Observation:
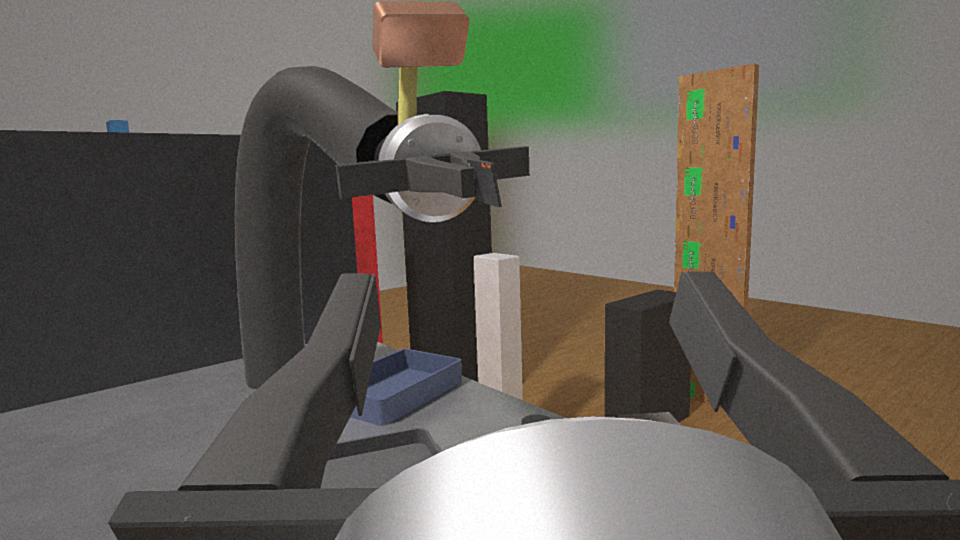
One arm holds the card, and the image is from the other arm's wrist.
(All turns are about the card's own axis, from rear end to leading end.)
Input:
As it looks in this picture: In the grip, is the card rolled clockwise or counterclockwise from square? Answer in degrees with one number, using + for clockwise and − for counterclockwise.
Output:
-9
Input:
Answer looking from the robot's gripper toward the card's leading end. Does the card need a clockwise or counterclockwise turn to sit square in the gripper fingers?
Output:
Counterclockwise
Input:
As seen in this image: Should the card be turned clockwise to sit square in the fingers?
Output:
Yes
